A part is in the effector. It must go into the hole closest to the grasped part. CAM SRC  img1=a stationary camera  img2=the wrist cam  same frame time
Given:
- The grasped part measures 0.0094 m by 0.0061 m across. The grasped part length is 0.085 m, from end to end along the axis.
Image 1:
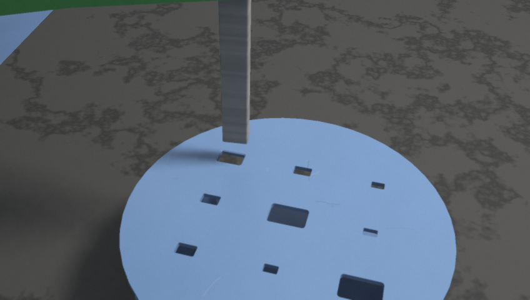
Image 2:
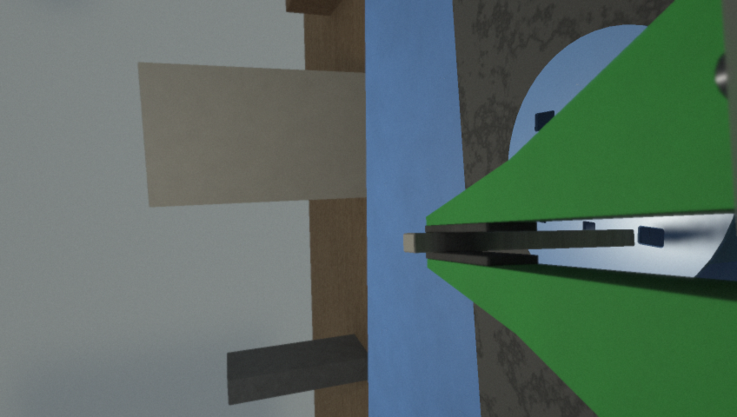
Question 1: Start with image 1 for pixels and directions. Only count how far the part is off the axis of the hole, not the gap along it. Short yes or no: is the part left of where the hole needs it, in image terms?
No
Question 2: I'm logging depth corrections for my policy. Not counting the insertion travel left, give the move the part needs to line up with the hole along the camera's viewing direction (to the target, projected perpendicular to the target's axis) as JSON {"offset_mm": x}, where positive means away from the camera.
{"offset_mm": 1}
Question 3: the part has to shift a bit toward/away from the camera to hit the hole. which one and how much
away, 1 mm
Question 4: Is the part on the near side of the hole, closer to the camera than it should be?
Yes
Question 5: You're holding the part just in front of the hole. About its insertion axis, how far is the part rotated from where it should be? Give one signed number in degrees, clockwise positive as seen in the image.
-8°
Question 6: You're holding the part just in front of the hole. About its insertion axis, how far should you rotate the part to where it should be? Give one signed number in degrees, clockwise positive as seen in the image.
+8°
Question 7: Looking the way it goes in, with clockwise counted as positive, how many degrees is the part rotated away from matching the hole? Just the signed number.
-8
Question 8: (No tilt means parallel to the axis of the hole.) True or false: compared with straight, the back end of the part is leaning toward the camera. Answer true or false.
true
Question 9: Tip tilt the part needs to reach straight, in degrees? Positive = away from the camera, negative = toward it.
-3°
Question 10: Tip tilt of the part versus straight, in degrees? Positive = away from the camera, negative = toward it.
+3°
